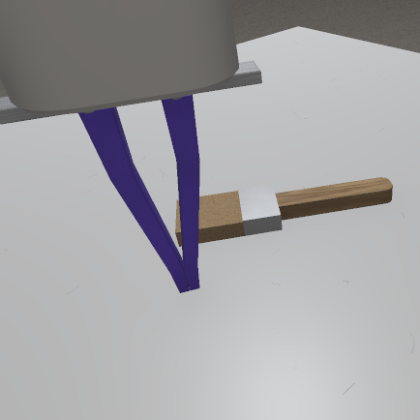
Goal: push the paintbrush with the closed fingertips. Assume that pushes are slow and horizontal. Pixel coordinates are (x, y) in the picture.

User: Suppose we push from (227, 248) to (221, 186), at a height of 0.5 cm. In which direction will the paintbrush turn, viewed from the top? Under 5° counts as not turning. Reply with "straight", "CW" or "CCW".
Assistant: CW
